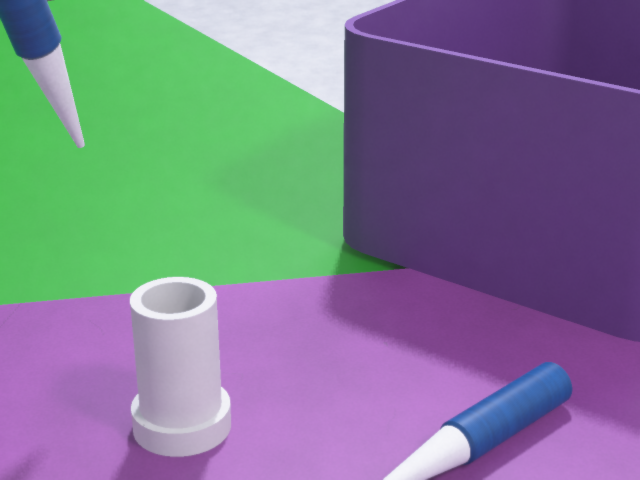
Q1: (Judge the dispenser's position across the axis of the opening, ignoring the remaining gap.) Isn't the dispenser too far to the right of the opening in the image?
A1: No
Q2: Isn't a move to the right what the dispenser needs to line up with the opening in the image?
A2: Yes
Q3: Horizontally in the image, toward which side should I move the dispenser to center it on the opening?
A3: The right.
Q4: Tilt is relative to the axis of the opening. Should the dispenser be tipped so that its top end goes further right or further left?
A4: right
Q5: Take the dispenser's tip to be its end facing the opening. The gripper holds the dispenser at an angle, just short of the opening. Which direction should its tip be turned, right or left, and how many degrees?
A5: Left, 13.6 degrees
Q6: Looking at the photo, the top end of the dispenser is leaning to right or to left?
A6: left
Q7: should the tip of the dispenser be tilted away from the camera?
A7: no
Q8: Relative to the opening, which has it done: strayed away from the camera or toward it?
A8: away
